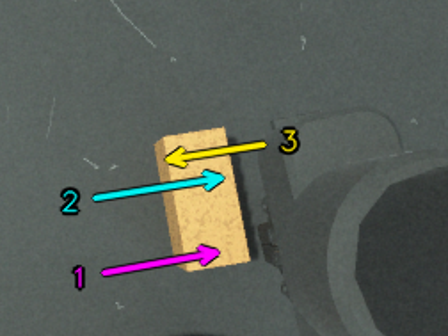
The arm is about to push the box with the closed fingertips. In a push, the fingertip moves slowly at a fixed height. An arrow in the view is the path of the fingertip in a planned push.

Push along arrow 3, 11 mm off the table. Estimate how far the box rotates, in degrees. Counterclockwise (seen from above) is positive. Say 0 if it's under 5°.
30
